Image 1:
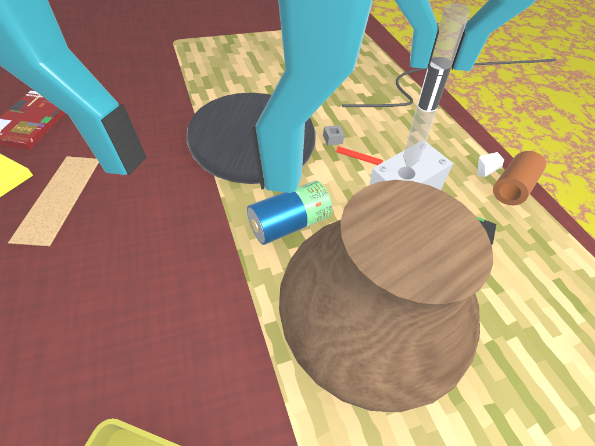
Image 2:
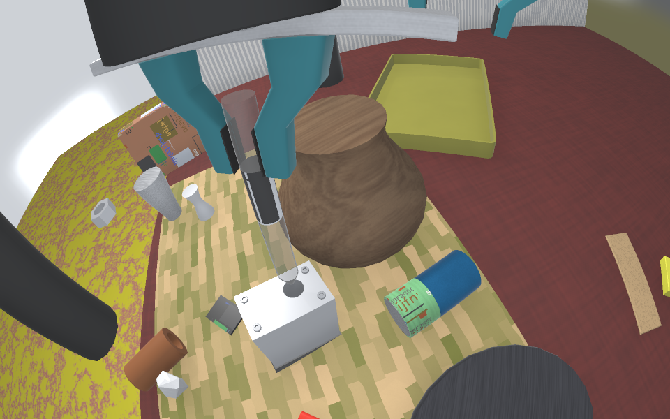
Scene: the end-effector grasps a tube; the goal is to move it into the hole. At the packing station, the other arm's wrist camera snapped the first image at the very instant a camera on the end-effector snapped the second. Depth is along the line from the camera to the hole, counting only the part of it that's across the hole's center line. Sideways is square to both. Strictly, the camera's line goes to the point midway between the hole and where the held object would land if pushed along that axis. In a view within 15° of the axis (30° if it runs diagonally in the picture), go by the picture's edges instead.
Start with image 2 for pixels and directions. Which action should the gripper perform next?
It's lined up and straight, so guide it straight in.
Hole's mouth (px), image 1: [406, 173]
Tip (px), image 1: [408, 166]
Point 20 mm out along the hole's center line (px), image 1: [412, 153]
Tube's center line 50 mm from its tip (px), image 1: [425, 110]
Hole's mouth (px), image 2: [293, 288]
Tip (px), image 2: [291, 282]
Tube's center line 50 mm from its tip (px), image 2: [271, 221]
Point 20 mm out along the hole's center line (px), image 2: [286, 269]
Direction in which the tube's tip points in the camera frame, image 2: [0.06, 0.72, 0.70]
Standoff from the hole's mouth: 6.8 mm
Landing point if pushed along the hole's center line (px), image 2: [293, 288]
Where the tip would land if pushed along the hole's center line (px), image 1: [406, 173]
